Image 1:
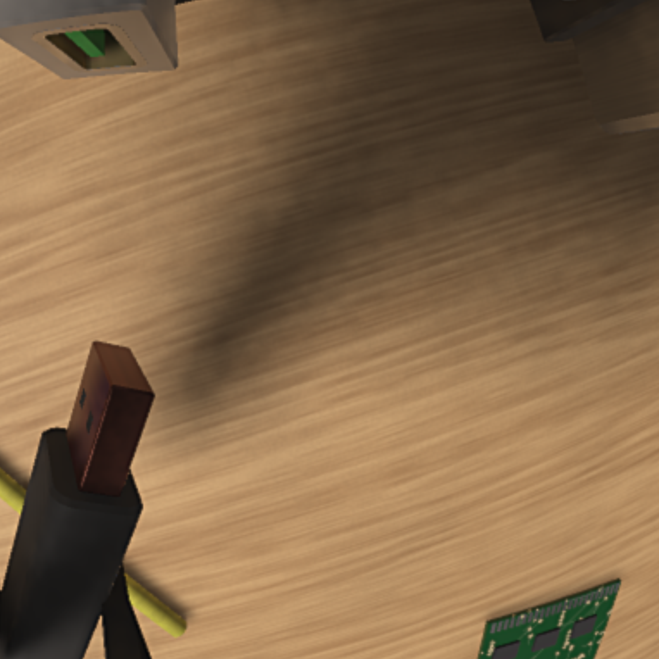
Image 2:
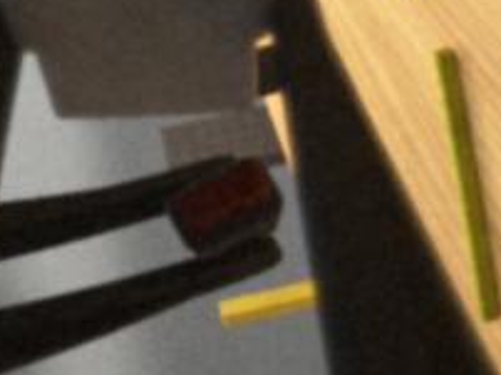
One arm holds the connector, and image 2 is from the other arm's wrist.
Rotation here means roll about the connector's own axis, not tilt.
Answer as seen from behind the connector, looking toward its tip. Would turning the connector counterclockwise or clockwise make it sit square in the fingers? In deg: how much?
Counterclockwise, 6°
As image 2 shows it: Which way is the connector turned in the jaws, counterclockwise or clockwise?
Counterclockwise
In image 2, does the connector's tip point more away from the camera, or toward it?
Toward
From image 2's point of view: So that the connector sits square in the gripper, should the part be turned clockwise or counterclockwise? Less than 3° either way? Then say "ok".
Clockwise
